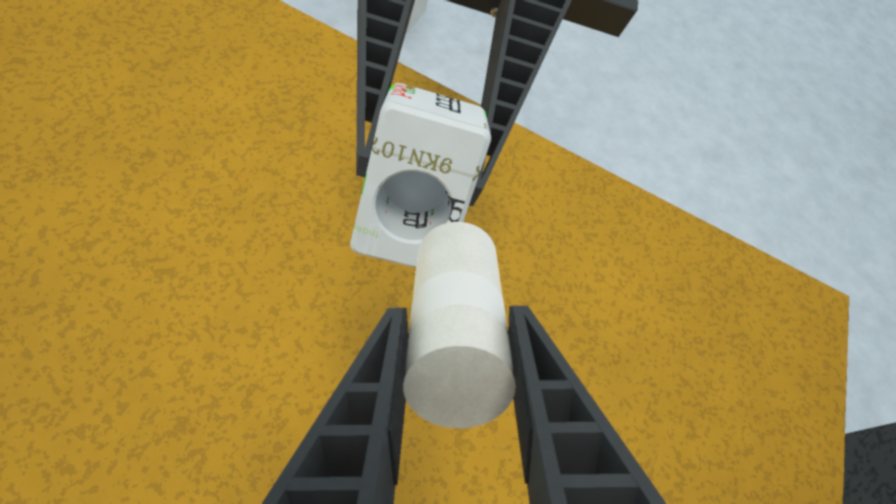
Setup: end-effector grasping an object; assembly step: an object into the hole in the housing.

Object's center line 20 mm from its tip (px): [457, 302]
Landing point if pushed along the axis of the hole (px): [455, 206]
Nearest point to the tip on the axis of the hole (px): [406, 256]
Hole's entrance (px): [413, 208]
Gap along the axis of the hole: 28.3 mm
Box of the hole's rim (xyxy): [375, 172, 450, 241]
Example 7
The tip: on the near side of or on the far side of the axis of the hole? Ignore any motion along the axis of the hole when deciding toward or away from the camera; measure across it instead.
Near side
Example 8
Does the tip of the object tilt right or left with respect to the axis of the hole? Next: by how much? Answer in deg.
0°
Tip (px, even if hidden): [456, 255]
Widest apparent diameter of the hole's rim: 76 px
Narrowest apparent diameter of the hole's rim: 69 px
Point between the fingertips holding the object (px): [458, 331]
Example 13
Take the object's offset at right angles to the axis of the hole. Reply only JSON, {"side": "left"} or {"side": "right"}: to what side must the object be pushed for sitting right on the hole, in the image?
{"side": "left"}
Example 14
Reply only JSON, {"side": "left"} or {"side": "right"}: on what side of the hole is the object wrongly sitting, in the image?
{"side": "right"}
